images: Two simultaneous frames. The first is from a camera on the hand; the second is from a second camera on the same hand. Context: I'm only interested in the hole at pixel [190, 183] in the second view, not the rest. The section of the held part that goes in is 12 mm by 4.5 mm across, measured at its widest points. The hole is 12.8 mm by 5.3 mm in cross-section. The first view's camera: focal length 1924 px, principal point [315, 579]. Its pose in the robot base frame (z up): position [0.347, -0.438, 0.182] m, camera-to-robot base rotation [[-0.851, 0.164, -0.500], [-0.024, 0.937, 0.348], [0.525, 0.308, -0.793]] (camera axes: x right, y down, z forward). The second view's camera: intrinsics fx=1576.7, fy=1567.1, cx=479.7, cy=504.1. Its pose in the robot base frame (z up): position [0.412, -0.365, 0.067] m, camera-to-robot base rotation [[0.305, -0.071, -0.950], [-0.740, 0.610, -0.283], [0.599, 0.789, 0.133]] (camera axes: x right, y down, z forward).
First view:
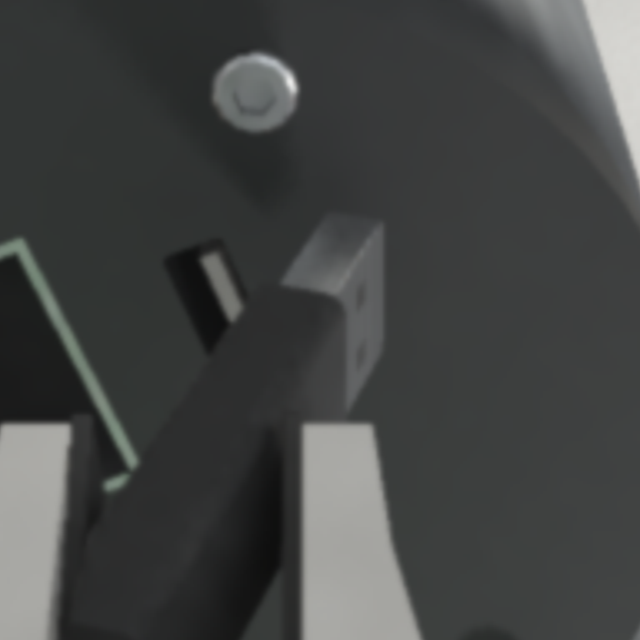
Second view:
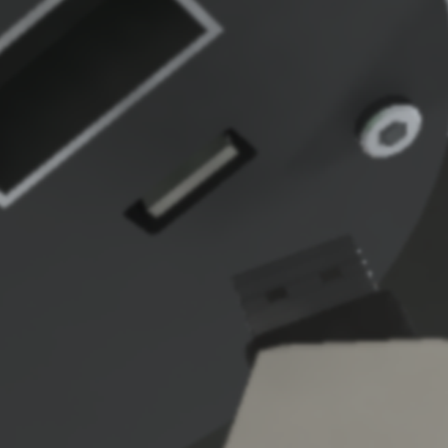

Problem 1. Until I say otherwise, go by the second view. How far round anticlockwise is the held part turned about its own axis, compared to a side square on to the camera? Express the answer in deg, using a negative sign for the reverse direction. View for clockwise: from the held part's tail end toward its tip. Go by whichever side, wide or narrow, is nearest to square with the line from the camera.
-3
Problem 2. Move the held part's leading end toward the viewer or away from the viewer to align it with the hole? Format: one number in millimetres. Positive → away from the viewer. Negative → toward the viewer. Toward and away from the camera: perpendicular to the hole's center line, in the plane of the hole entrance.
-11.3
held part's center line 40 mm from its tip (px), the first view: [152, 615]
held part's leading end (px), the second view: [296, 272]
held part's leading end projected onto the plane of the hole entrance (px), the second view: [270, 228]
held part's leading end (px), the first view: [355, 282]
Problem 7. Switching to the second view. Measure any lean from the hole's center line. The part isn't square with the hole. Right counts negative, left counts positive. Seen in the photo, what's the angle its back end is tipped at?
4°
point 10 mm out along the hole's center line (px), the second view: [235, 261]
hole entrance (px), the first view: [221, 314]
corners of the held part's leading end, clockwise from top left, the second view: [229, 275], [349, 231], [361, 269], [244, 312]
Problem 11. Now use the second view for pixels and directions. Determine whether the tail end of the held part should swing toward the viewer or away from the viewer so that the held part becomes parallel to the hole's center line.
away
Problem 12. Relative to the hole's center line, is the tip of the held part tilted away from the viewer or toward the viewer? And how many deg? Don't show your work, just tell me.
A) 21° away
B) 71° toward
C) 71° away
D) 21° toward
A
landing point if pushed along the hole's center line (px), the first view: [353, 248]
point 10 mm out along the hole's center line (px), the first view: [218, 373]
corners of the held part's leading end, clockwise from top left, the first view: [326, 209], [384, 218], [383, 351], [329, 341]
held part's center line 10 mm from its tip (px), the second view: [321, 329]
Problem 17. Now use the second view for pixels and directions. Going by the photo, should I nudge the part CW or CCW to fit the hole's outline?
Nudge it 21° CCW.
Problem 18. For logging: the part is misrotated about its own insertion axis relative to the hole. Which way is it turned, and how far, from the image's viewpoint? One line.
clockwise 21 degrees
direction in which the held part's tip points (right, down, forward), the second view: [-0.31, -0.62, 0.72]
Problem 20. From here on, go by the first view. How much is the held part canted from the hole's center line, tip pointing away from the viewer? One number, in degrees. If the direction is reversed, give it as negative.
-7
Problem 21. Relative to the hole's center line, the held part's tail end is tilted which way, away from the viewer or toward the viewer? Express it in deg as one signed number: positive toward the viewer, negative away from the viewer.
-7
